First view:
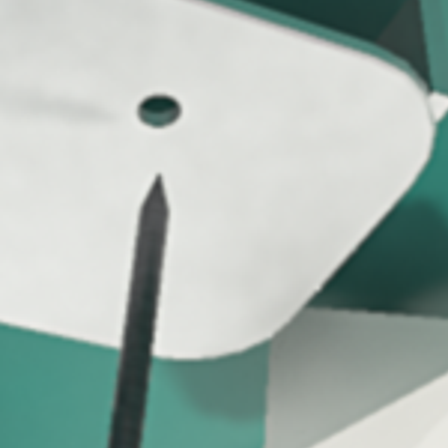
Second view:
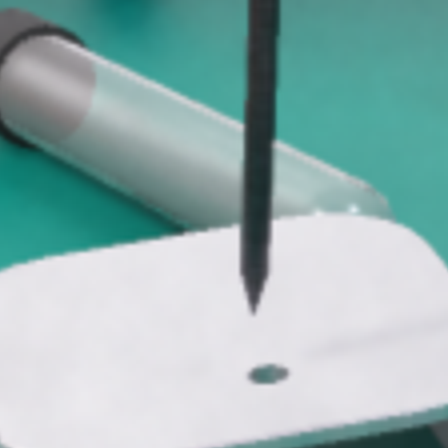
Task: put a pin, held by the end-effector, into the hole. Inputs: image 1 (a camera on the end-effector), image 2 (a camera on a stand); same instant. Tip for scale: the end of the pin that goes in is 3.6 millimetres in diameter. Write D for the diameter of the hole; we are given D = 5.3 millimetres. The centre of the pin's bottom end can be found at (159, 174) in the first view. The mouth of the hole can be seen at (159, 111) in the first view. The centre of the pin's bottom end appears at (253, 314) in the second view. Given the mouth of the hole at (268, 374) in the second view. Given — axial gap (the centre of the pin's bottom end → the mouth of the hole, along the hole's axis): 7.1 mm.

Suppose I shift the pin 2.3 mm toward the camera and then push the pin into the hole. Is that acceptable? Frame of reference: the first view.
No. Swing the pin's rear end 7° right, pivoting on its tip. Then make that move, and slide it straight in.
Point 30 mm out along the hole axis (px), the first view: (164, 330)
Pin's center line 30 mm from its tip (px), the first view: (130, 397)
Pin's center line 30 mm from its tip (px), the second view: (262, 64)
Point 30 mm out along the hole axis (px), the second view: (251, 136)
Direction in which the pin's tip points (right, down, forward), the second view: [-0.02, 0.87, 0.49]
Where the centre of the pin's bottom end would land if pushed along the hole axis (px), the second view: (257, 368)
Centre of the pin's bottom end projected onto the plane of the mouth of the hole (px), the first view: (158, 126)
